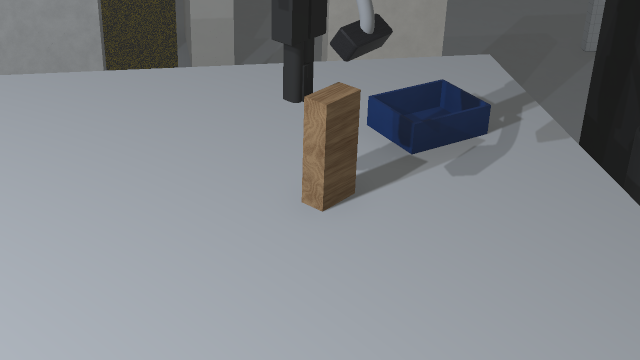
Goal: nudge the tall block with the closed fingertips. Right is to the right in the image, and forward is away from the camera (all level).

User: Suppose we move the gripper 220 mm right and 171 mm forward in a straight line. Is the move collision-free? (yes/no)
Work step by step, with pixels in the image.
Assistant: Path of the gripper's tip: (297, 97) to (486, 44)
Height above the table: 112 mm to 112 mm
After 27 mm, a finger hits the tall block at (328, 86).
Answer: no
